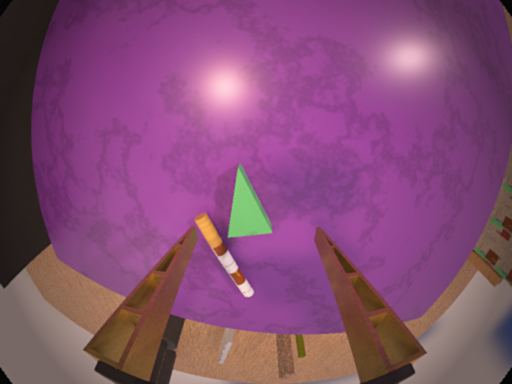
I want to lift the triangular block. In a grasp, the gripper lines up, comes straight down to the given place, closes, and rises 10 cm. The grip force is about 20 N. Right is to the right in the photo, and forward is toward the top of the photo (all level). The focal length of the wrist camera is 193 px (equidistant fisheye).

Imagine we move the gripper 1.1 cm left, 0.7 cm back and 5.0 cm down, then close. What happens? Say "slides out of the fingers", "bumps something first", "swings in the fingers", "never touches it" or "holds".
holds

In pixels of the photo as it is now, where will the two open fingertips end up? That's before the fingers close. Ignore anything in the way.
(201, 211) and (292, 213)

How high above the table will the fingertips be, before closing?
1.6 cm
